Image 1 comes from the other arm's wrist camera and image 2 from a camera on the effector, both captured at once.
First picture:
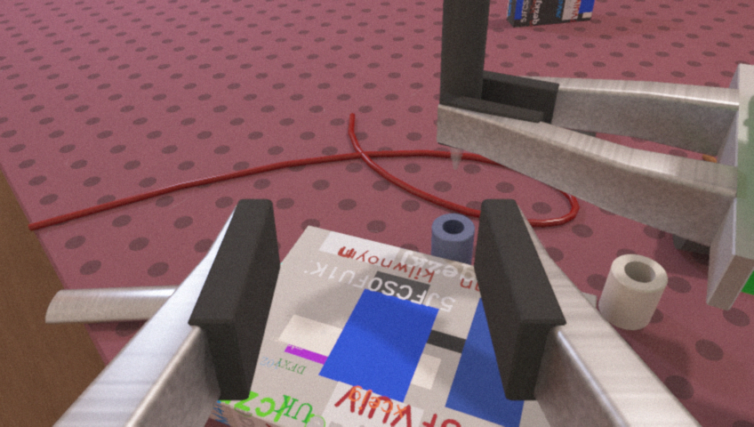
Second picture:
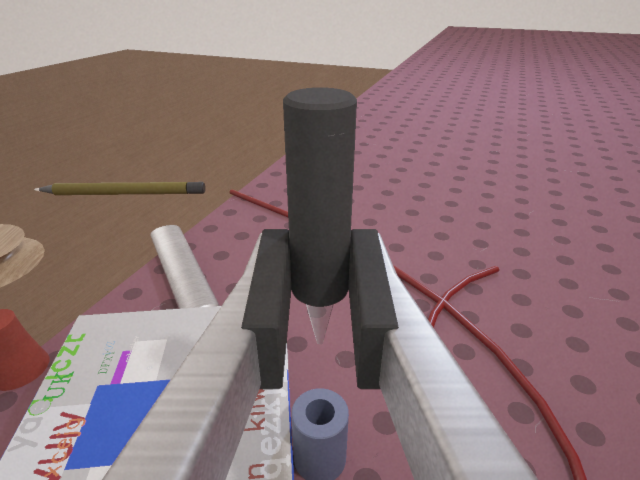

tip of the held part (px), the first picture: x=455, y=168
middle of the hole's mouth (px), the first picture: x=453, y=226
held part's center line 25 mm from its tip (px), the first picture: x=458, y=120
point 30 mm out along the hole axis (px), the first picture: x=456, y=178
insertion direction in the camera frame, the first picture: [0.04, 0.76, 0.65]
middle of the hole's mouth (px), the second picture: x=320, y=411
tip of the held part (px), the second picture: x=319, y=342
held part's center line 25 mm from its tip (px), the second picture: x=319, y=282
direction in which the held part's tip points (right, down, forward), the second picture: [0.00, 0.84, 0.54]
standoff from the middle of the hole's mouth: 36 mm
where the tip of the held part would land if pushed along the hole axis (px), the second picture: x=319, y=409
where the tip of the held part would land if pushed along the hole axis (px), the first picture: x=451, y=226
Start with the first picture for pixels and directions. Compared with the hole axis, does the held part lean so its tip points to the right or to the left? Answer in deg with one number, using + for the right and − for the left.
0
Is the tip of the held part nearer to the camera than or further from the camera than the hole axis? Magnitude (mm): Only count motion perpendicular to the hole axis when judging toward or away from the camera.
0 mm
